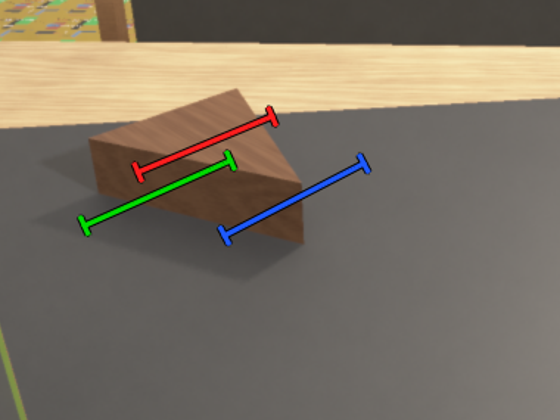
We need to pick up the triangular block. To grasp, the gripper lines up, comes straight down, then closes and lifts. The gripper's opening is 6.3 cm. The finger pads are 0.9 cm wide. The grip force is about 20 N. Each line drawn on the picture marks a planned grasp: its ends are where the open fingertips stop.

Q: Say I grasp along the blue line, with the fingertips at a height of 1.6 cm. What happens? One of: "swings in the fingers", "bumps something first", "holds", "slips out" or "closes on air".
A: holds
